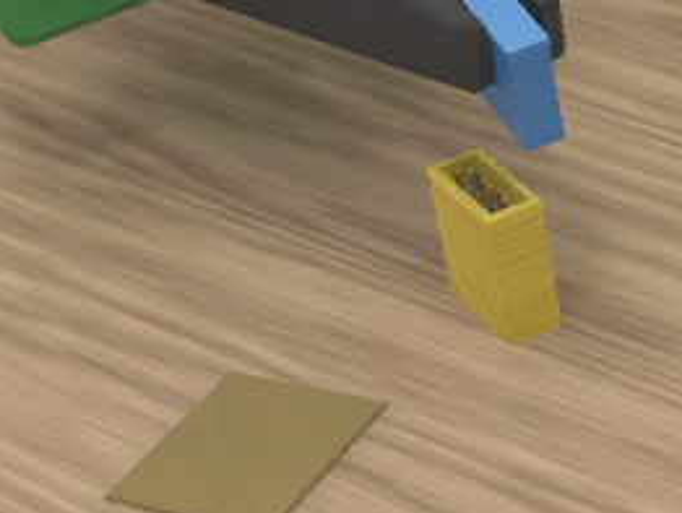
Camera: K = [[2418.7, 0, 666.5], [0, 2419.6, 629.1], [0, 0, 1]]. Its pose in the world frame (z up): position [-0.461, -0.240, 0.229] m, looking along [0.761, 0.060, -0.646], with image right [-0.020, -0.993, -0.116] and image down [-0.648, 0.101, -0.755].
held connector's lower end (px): (522, 117)
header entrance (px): (482, 183)
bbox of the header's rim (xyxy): [438, 153, 528, 214]
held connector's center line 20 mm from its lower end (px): (506, 32)
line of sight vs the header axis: 61 deg
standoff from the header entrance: 13.0 mm
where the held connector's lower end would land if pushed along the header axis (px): (532, 174)
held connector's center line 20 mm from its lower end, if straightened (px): (507, 26)

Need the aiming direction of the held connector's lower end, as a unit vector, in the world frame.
[0.11, -0.01, -0.99]

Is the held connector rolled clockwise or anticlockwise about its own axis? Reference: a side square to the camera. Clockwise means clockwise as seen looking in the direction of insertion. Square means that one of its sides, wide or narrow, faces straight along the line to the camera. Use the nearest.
anticlockwise

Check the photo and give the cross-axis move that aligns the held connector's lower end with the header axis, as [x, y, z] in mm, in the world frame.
[-1.5, 10.3, 0.0]

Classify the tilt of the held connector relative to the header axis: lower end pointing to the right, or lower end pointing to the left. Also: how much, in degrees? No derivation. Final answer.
right, 1 deg

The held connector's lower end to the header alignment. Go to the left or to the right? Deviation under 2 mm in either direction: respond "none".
left

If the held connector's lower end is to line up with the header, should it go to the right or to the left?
left

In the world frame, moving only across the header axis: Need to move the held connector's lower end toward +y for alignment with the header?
yes

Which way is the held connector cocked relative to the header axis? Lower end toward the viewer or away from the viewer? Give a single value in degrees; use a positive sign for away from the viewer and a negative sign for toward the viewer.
+6

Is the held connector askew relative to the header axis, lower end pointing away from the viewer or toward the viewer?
away

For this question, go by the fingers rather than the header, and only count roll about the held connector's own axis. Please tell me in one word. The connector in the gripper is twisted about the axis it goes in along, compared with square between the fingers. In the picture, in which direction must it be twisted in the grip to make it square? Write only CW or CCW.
CCW

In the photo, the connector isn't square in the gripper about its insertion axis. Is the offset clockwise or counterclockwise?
Clockwise

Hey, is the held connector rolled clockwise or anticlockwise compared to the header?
clockwise
